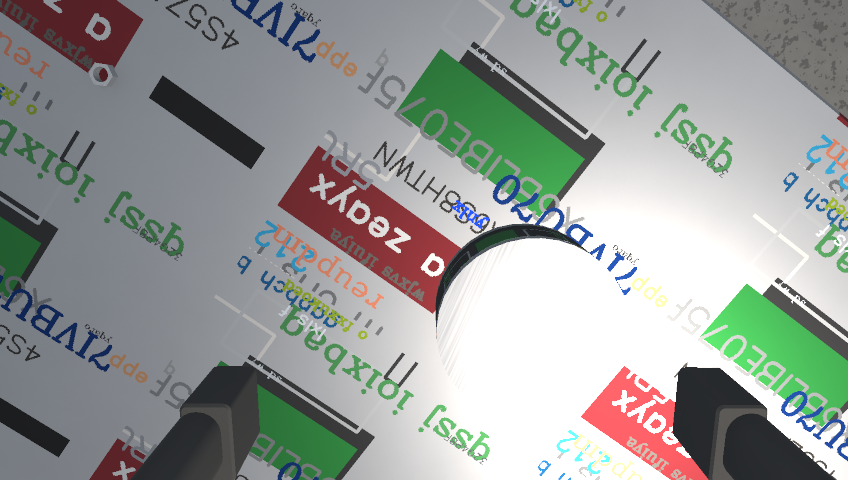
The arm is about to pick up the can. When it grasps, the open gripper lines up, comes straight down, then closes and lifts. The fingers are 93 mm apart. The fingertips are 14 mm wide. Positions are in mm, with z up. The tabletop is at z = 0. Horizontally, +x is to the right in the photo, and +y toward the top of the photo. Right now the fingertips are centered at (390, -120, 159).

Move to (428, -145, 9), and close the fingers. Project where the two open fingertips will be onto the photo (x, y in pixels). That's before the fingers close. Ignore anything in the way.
(426, 300) and (619, 300)

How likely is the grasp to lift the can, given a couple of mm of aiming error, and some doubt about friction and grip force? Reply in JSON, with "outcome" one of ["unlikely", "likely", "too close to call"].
{"outcome": "likely"}

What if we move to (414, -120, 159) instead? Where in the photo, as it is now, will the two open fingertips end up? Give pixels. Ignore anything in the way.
(365, 400) and (781, 401)

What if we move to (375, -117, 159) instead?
(191, 389) and (608, 390)

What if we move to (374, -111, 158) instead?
(183, 361) and (601, 362)
